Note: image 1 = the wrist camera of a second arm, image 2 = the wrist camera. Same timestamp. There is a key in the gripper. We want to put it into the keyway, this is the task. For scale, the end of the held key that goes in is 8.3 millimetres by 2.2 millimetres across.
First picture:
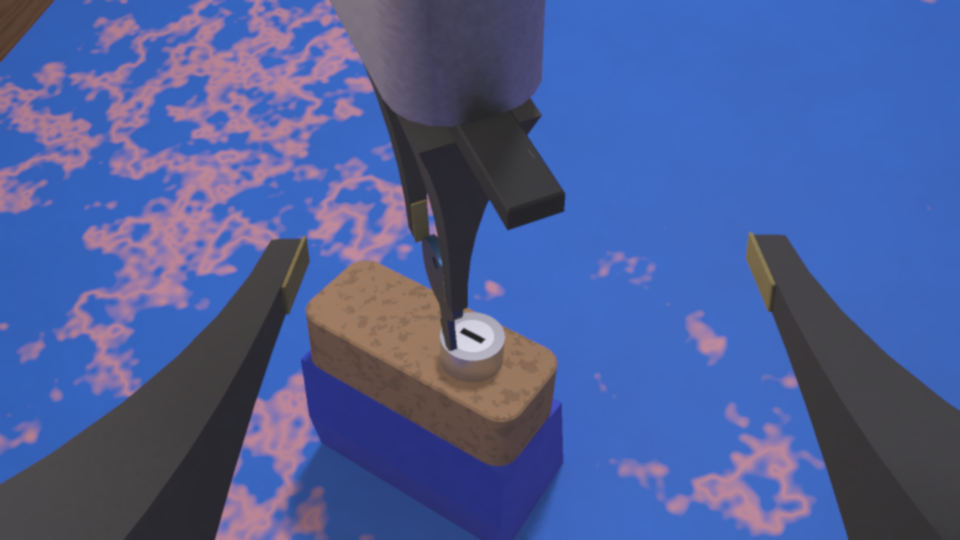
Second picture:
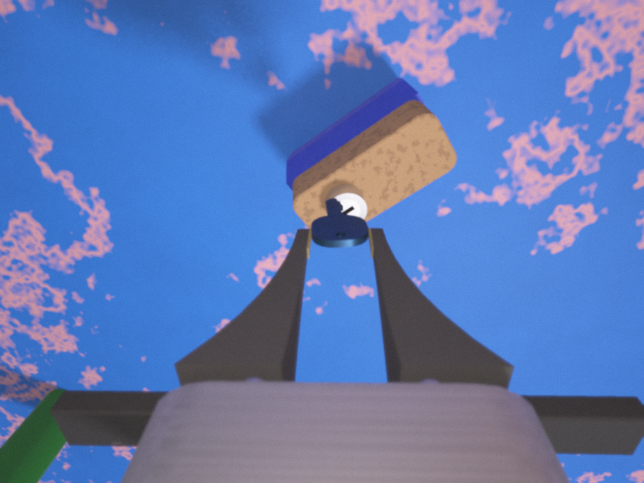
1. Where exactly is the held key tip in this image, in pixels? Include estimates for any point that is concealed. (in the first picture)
[450, 346]

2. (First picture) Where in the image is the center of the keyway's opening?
[472, 335]

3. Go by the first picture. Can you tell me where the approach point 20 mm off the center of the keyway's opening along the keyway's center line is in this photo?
[474, 293]

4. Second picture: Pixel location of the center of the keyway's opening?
[346, 211]

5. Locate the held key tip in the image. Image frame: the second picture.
[333, 200]

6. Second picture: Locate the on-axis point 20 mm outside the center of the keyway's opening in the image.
[351, 232]

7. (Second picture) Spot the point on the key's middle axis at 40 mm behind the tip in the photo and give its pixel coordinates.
[341, 238]

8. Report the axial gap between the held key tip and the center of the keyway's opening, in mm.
7 mm

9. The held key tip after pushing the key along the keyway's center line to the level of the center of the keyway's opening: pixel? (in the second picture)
[332, 193]

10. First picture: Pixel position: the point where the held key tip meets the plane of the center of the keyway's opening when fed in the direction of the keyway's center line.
[449, 361]

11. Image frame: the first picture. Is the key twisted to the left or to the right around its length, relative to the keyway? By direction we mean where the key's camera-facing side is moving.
Left

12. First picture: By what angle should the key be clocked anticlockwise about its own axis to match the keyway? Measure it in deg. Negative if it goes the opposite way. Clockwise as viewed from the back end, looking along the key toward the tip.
+33

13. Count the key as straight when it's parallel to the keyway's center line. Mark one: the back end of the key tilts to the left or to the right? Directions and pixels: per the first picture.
left

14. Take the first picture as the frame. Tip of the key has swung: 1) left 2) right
2

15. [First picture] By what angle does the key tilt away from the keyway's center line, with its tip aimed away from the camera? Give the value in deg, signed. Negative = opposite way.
+3

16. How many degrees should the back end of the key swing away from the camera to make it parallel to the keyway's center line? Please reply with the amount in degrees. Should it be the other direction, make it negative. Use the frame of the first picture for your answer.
+3

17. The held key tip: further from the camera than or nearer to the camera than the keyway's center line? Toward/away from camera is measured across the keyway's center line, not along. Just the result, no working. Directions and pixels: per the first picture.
Nearer

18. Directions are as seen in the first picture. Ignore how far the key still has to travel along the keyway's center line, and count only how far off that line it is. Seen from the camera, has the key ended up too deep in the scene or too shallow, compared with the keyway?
Too shallow

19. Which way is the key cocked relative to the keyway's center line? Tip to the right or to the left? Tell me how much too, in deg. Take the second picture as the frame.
0°

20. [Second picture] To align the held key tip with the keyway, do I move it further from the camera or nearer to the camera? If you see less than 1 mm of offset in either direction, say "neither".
Further

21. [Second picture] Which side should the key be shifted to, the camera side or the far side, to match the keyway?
The far side, 12 mm.
